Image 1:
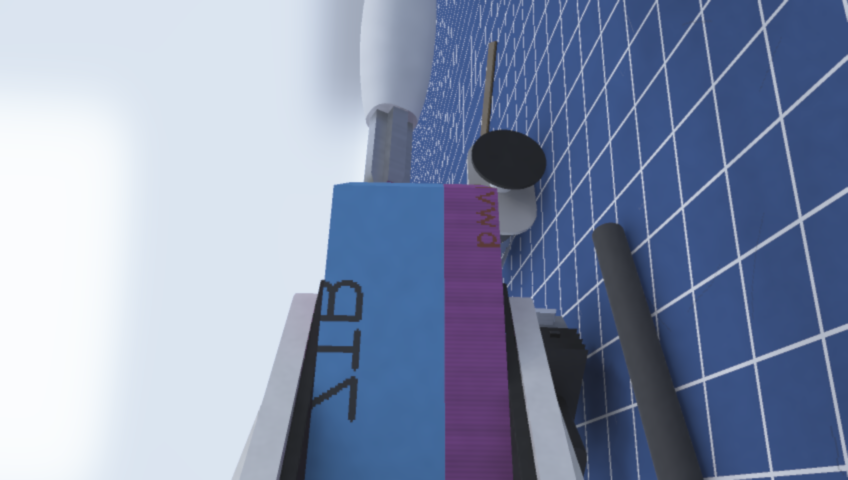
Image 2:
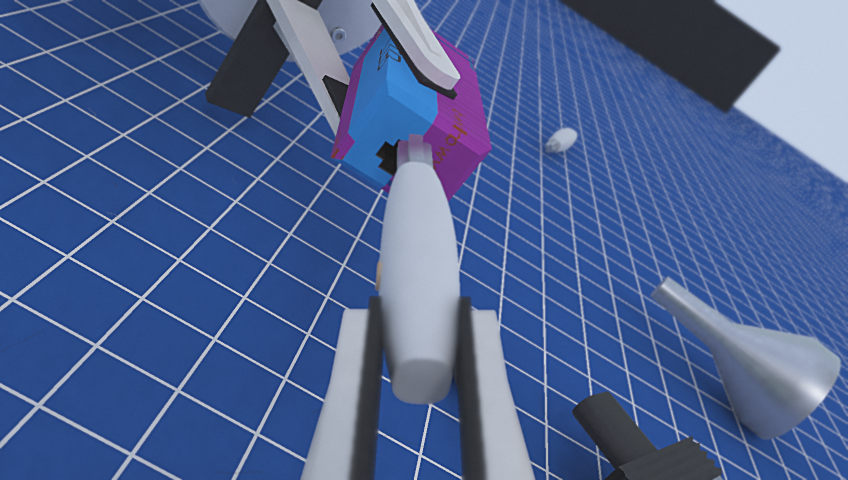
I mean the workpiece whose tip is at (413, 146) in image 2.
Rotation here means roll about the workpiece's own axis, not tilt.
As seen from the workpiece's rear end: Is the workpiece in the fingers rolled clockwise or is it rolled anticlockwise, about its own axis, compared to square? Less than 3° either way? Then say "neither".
clockwise

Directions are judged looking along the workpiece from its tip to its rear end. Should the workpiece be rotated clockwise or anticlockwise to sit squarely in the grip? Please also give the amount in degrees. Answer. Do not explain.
clockwise, 7°
